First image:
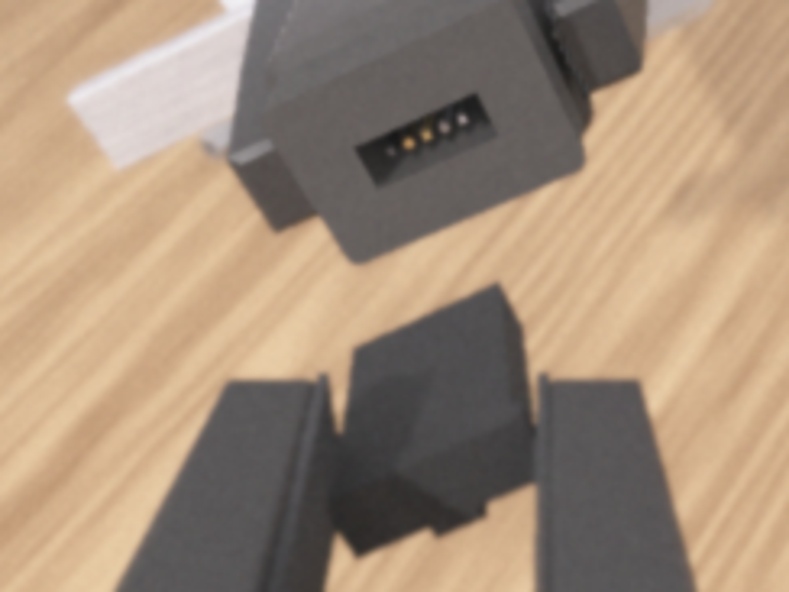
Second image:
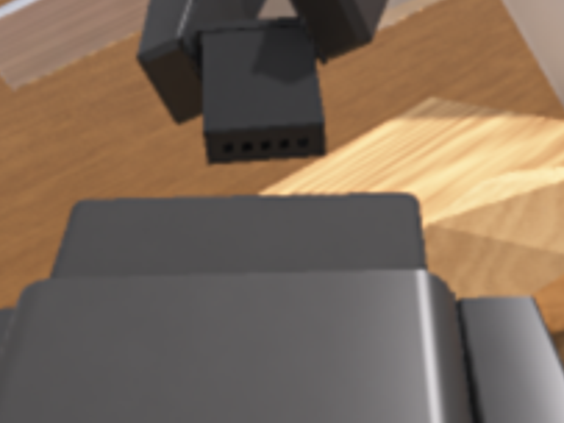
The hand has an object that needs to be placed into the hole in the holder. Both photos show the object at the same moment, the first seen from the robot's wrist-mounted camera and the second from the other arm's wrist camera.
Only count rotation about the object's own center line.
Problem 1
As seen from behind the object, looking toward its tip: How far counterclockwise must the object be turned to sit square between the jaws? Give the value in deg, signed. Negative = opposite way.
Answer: -24
